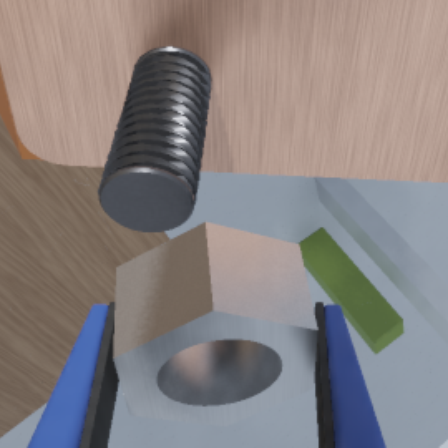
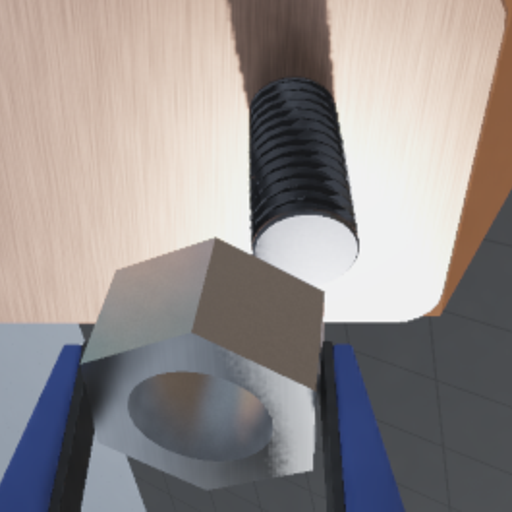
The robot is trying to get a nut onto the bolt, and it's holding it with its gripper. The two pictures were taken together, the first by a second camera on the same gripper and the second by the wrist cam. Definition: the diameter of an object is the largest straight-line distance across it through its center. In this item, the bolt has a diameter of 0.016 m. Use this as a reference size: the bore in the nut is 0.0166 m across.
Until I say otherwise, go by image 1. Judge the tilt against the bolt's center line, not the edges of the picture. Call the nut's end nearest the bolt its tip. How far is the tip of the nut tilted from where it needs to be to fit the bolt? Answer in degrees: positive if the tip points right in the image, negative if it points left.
-9.6°
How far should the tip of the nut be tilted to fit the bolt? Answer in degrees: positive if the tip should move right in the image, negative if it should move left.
+9.6°
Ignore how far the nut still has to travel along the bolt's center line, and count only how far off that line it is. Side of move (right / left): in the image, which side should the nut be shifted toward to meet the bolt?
Left
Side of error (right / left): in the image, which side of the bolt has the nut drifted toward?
Right
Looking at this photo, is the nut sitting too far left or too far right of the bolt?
It's sitting too far right.
